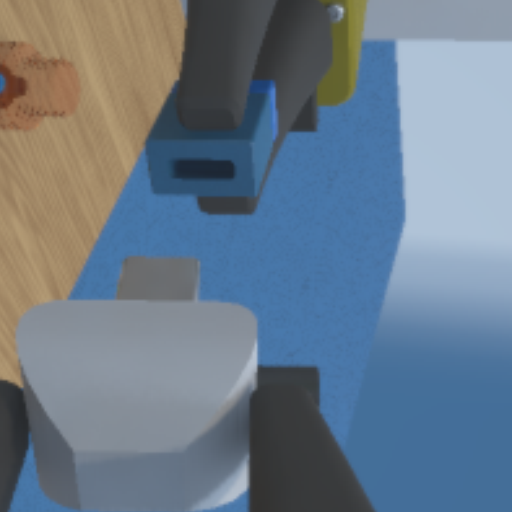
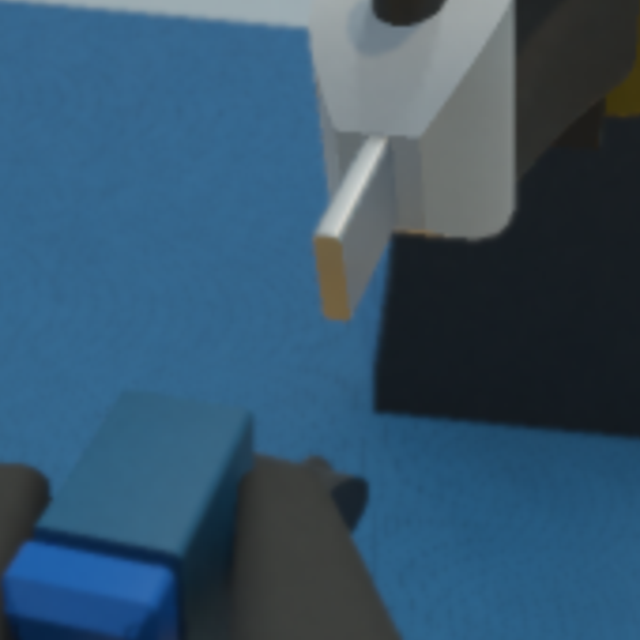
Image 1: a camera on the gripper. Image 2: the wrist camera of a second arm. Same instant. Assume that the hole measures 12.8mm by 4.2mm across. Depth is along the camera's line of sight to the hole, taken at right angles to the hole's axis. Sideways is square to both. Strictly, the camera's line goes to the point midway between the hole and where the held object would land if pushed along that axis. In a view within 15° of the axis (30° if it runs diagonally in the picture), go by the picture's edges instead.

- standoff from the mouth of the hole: 35.7 mm
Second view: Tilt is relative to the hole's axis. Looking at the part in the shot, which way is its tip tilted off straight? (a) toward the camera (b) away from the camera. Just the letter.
b
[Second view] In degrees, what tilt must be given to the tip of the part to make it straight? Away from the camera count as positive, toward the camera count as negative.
-11°
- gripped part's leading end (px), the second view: (331, 279)
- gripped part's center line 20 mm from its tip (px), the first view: (151, 340)
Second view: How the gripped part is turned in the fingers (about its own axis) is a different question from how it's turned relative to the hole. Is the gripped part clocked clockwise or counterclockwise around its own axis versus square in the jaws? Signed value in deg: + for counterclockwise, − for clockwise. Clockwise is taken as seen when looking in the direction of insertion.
0
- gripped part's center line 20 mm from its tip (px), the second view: (386, 170)
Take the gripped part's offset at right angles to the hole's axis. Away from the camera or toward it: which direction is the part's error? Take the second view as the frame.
Toward the camera.
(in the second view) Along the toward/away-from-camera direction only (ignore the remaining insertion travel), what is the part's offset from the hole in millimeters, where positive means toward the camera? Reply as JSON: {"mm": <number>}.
{"mm": 3.2}
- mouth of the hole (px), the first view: (201, 169)
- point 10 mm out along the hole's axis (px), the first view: (189, 198)
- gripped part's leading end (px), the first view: (162, 265)
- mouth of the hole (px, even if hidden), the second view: (191, 490)
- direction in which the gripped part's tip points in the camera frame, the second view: [-0.34, 0.72, -0.61]
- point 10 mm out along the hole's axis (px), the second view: (225, 425)
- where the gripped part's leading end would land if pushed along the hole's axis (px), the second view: (234, 481)
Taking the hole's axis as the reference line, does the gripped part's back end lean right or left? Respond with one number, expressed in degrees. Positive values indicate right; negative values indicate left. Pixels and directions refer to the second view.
0
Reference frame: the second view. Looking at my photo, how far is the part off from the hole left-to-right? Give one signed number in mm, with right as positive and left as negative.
+3.0 mm
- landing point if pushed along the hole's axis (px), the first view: (208, 150)
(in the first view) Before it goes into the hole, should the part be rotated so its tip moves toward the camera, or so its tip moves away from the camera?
It should be rotated so its tip moves toward the camera.
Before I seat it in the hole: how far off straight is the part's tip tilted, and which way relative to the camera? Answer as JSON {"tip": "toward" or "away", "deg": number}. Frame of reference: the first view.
{"tip": "away", "deg": 8}
